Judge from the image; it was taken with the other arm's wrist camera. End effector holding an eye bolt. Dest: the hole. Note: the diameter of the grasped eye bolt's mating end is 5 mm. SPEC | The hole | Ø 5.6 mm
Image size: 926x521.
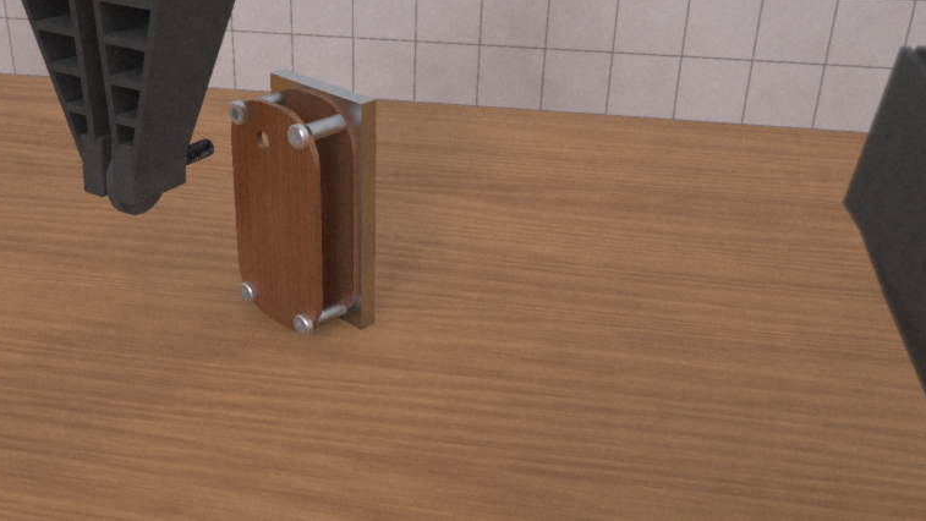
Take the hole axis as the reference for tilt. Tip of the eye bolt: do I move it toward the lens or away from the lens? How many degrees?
Toward the lens, 15°
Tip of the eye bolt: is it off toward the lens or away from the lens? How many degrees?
Away from the lens, 15°
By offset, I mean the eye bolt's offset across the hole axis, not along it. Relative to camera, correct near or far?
Far
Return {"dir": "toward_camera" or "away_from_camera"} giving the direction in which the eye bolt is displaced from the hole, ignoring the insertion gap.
{"dir": "toward_camera"}
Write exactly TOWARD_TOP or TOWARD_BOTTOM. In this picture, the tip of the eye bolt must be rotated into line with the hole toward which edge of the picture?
TOWARD_BOTTOM
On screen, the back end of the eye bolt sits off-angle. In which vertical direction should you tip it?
Up
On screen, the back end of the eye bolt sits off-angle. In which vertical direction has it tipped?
Down
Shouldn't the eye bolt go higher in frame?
No
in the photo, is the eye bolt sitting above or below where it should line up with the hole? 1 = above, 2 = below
1
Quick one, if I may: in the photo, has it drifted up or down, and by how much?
Up, 3 mm
